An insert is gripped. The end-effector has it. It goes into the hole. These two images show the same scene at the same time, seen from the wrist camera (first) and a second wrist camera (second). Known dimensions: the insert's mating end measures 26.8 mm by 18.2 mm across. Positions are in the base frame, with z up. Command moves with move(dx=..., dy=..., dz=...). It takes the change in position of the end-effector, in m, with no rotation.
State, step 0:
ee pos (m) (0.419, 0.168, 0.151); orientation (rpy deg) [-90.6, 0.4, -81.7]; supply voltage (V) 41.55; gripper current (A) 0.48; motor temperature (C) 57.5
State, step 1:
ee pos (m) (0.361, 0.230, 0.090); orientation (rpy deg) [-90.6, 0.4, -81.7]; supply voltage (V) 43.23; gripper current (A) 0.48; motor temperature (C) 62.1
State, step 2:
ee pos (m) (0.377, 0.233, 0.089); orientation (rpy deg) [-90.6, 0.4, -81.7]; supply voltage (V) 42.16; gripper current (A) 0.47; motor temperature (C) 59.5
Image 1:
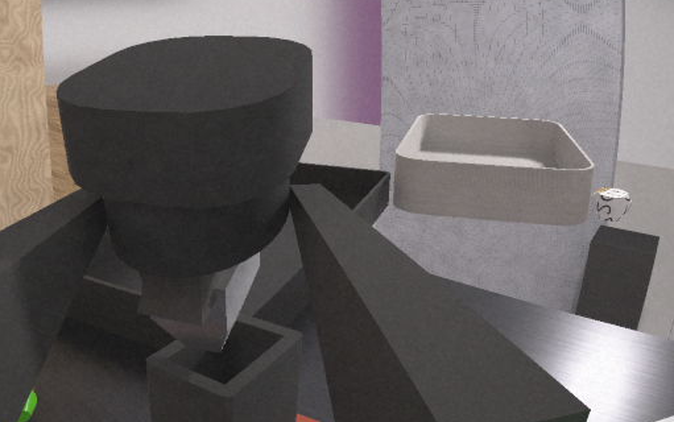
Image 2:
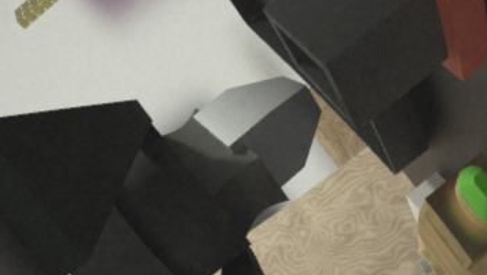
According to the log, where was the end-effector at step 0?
(0.419, 0.168, 0.151)

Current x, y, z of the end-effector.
(0.377, 0.233, 0.089)

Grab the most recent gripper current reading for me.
0.47 A
